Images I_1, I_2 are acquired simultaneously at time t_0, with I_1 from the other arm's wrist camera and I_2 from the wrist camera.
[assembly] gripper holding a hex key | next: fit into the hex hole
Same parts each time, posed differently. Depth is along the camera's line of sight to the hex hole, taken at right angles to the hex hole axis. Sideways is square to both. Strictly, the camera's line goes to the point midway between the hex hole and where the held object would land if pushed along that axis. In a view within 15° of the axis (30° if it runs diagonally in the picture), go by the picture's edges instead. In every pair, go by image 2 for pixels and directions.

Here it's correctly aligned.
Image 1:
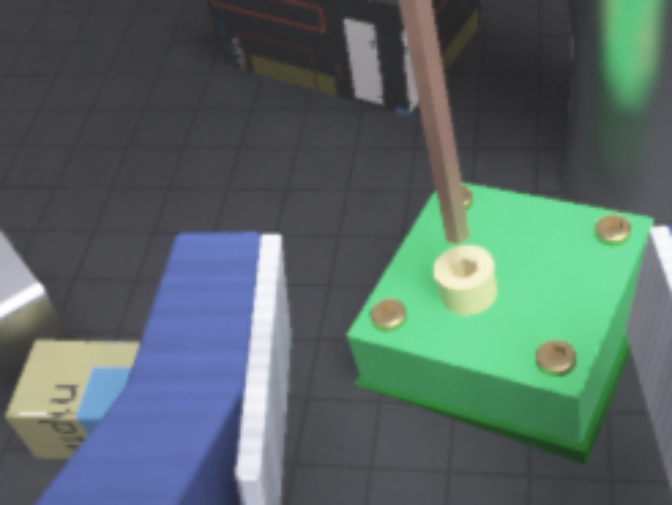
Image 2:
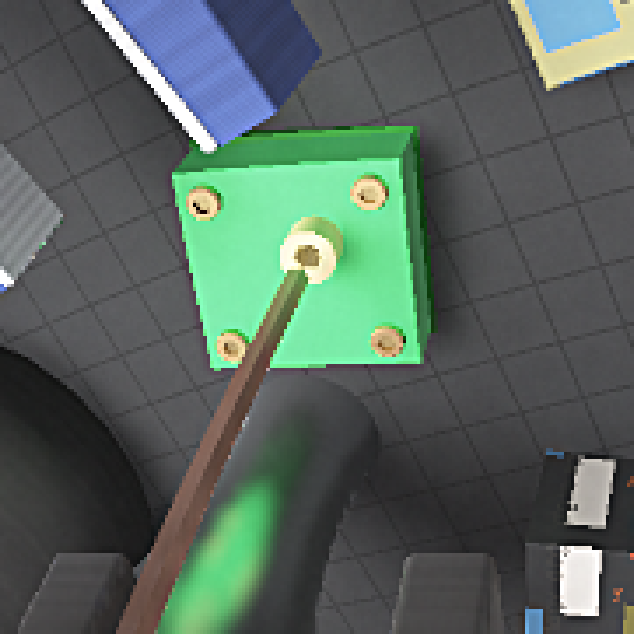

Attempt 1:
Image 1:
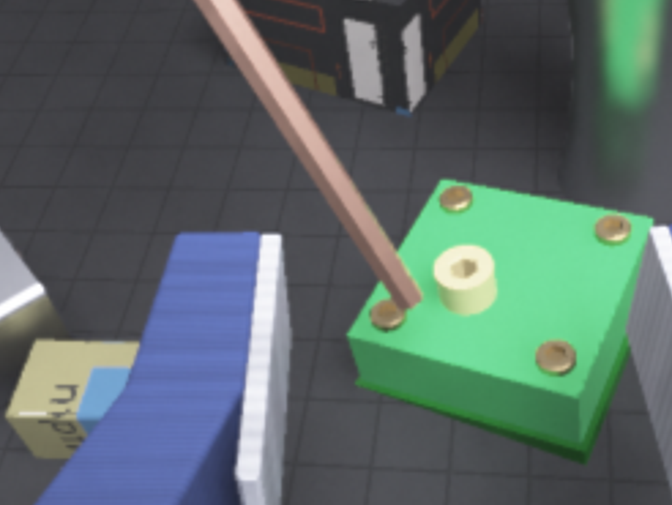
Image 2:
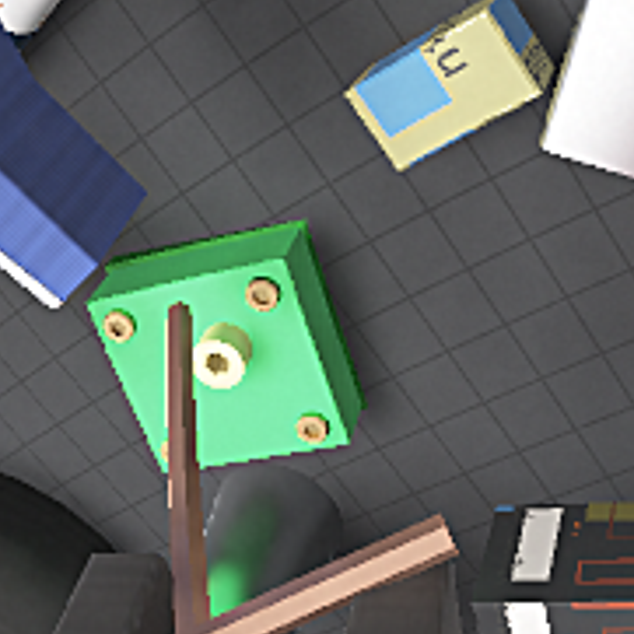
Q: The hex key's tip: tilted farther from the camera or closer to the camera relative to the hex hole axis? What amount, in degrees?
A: Farther, 14 degrees
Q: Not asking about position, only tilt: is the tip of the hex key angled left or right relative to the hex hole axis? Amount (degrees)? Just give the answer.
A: Left, 14 degrees

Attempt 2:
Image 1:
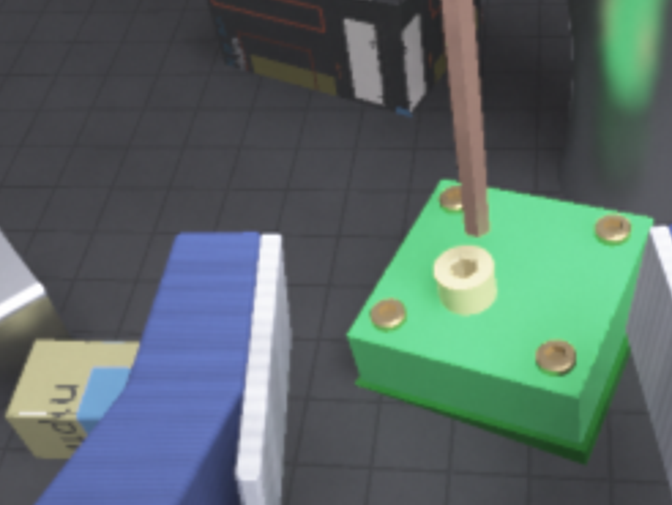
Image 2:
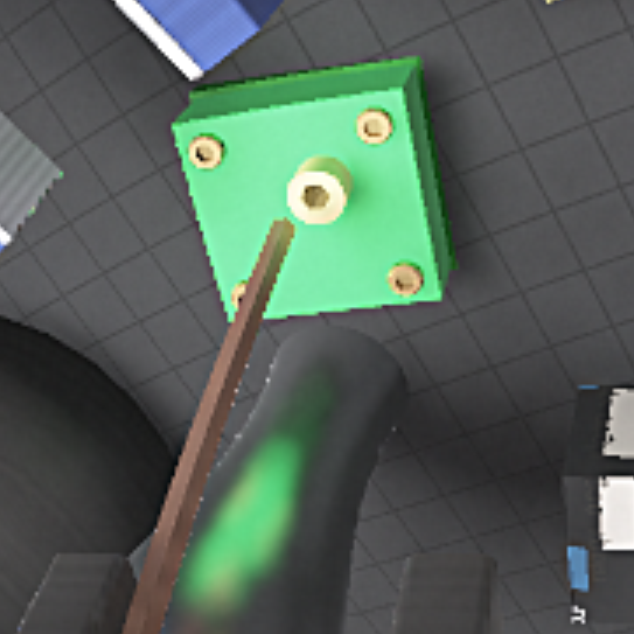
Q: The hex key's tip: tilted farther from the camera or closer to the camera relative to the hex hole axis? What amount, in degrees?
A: Closer, 5 degrees
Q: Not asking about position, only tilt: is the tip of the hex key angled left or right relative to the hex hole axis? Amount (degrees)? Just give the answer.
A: Left, 4 degrees
